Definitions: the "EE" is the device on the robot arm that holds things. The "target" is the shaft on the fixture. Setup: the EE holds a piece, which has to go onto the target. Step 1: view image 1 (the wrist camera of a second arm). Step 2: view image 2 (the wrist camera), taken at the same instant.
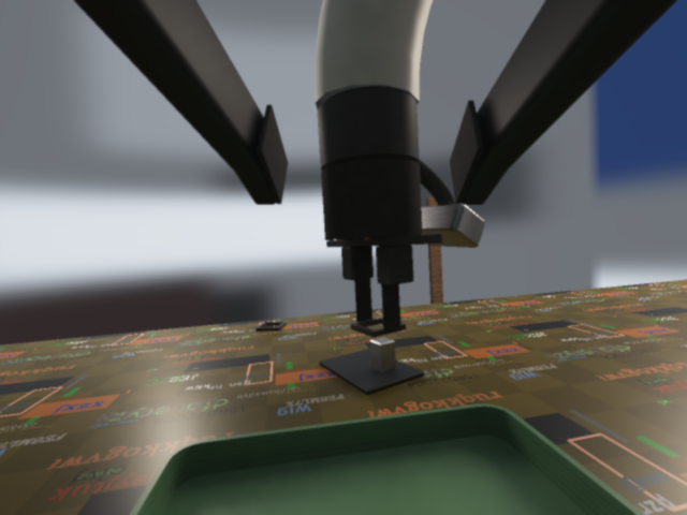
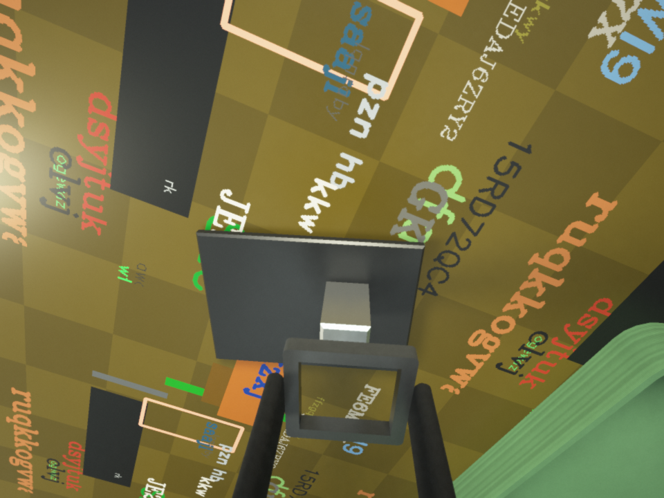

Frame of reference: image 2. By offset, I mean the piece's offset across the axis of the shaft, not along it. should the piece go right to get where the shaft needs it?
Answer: no
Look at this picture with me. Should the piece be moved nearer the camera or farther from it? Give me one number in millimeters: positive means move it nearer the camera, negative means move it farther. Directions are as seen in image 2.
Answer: +4.6 mm
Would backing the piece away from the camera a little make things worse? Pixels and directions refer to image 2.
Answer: Yes
